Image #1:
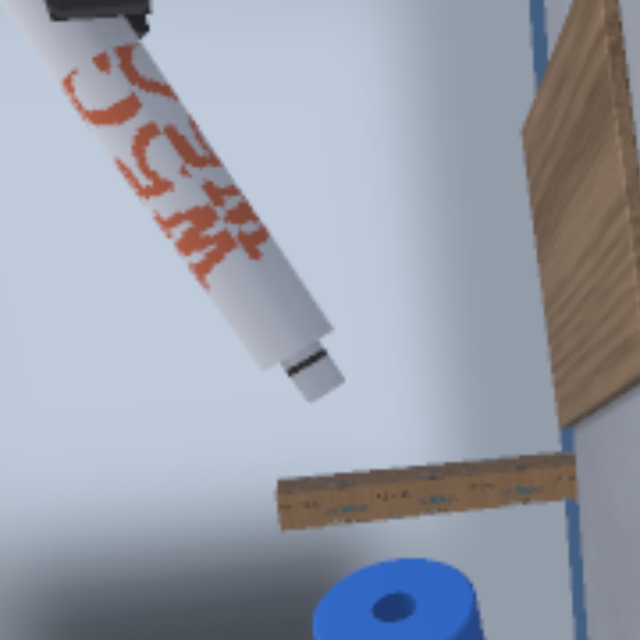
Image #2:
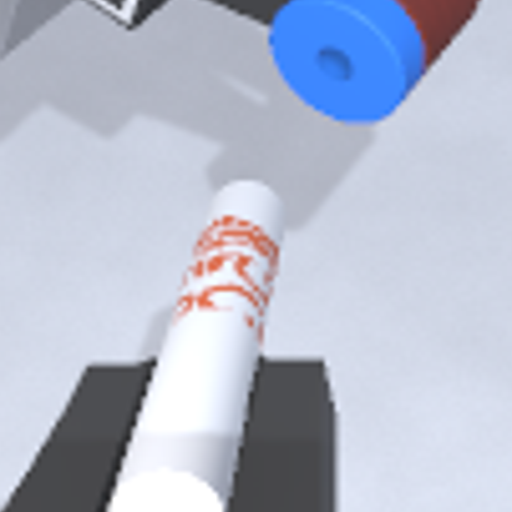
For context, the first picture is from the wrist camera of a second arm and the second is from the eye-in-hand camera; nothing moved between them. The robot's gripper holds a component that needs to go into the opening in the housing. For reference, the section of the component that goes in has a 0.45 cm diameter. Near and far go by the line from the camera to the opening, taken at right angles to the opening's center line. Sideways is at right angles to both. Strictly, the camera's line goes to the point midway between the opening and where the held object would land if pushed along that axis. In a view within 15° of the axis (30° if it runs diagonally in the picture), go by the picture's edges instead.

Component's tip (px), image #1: [327, 392]
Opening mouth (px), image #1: [394, 607]
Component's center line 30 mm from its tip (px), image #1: [135, 114]
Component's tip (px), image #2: [251, 198]
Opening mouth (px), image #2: [334, 64]
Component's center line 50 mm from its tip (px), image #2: [186, 441]
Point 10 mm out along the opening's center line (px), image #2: [293, 109]
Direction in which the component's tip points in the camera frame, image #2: [-0.13, -0.36, 0.93]
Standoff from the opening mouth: 27 mm
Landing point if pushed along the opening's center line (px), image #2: [366, 68]
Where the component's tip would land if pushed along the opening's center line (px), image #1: [380, 586]

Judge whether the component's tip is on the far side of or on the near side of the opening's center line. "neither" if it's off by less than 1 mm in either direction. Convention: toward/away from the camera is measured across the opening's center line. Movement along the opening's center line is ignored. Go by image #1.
Far side

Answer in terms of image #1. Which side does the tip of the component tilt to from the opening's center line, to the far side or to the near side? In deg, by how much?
Near side, 26°

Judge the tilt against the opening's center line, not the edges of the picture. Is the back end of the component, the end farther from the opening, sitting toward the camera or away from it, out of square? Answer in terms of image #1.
Away from it

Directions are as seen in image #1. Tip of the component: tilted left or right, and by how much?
Right by 20°

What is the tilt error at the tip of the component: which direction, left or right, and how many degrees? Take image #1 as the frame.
Right, 20°
